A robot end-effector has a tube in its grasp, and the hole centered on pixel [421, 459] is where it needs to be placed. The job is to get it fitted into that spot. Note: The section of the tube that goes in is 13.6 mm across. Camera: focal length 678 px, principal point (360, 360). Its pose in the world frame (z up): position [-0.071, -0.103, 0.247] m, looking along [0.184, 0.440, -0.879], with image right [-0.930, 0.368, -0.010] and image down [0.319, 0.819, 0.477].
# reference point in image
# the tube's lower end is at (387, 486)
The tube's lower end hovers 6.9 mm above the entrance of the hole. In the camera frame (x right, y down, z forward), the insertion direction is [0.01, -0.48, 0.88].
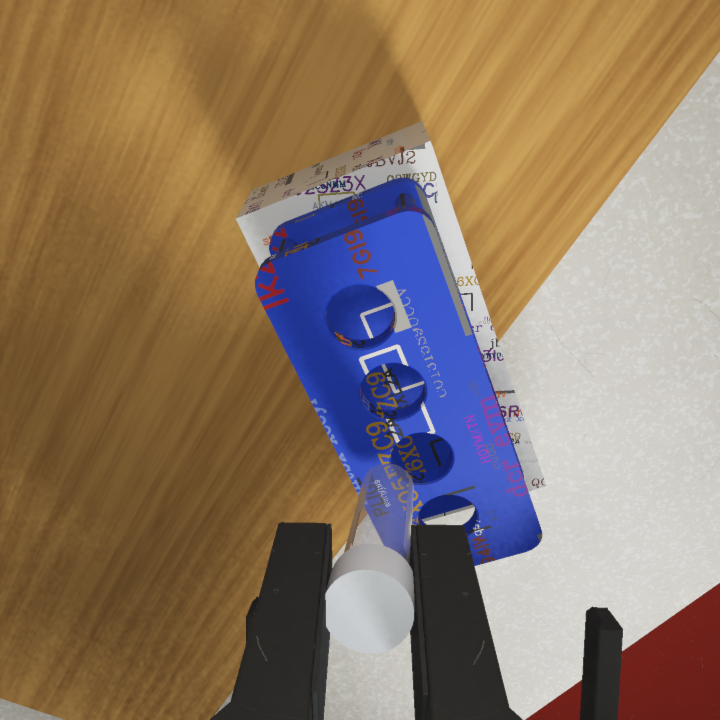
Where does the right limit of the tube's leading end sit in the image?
(411, 485)

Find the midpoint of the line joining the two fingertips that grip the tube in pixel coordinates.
(371, 560)

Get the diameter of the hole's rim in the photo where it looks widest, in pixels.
62

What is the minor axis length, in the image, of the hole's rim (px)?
50

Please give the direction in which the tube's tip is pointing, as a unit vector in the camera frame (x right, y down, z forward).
[0.10, -0.19, 0.98]

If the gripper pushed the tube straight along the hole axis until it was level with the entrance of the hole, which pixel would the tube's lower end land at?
(387, 470)

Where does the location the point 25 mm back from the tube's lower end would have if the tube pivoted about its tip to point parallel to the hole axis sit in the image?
(390, 556)

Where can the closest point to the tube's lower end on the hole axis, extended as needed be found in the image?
(423, 475)

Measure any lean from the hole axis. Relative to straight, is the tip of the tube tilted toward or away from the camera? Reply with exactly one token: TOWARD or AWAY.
AWAY

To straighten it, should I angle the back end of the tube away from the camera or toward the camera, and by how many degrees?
Away from the camera, 18 degrees

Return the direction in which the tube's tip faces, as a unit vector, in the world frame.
[0.02, 0.31, -0.95]

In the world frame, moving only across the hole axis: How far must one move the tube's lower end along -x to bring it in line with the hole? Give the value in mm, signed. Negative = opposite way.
9.9

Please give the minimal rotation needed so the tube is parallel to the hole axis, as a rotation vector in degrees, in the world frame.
[-18, 1, 0]

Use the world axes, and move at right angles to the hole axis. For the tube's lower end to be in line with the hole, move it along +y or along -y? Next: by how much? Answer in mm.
0.1 mm -y

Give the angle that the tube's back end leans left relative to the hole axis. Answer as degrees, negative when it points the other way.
4

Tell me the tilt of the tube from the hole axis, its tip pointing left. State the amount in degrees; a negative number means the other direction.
-4

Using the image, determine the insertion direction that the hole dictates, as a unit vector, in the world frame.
[0.00, 0.00, -1.00]

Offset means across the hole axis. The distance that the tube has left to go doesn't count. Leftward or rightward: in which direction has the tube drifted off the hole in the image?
Leftward

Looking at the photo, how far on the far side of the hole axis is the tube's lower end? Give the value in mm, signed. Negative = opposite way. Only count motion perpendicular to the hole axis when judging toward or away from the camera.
2.9
